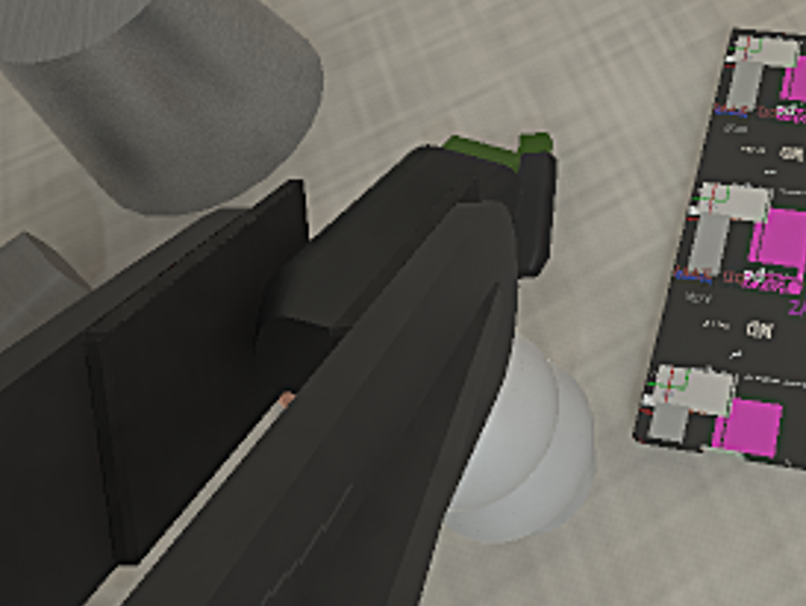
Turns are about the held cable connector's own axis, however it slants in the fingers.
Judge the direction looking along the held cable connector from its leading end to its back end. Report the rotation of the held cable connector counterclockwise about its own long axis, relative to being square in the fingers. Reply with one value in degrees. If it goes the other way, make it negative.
17
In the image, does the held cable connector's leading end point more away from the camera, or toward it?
Away
